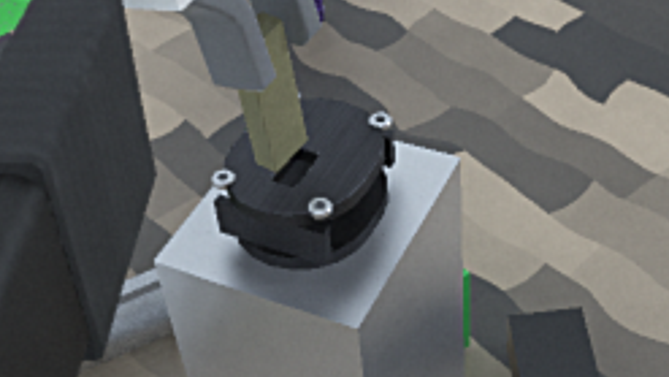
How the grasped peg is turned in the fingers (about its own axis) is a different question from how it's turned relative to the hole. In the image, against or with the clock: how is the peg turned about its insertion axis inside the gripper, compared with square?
with the clock
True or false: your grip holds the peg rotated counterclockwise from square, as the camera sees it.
False
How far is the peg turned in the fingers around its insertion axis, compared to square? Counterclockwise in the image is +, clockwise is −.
-7°
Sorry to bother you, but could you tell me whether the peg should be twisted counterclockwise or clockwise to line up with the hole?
Counterclockwise
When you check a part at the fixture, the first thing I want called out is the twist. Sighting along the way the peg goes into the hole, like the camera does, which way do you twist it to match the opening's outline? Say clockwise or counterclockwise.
counterclockwise
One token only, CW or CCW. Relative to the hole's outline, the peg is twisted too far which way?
CW
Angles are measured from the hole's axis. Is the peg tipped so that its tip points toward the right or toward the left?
Its tip points toward the right.
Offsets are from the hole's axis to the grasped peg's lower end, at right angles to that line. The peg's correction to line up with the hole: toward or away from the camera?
Away
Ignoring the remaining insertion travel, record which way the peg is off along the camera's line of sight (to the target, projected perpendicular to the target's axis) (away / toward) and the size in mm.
Toward, 4.4 mm
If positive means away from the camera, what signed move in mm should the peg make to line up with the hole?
+4.4 mm
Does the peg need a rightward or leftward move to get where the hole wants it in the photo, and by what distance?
Rightward, 2.7 mm
